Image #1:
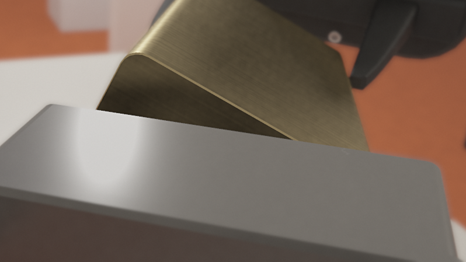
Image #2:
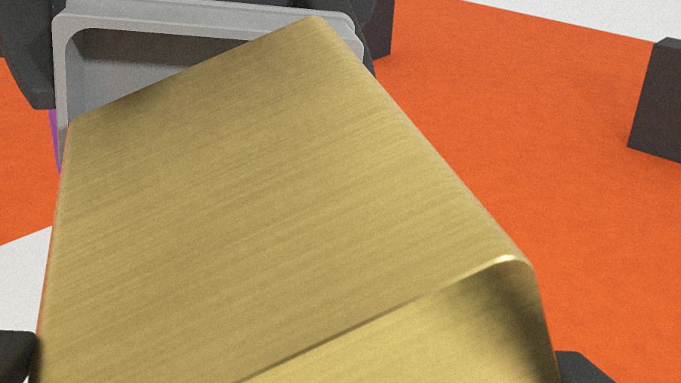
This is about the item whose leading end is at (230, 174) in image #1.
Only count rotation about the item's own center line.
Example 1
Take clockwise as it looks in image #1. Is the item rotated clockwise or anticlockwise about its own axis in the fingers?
Clockwise

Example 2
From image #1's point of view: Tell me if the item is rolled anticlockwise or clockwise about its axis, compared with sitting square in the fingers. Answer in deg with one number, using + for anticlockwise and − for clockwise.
-24

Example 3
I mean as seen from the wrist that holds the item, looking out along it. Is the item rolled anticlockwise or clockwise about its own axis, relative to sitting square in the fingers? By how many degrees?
24 degrees anticlockwise

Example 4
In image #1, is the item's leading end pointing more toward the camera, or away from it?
Toward

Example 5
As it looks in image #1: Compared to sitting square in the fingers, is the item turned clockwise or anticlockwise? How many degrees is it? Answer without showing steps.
24 degrees clockwise

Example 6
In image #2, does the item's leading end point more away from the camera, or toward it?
Away
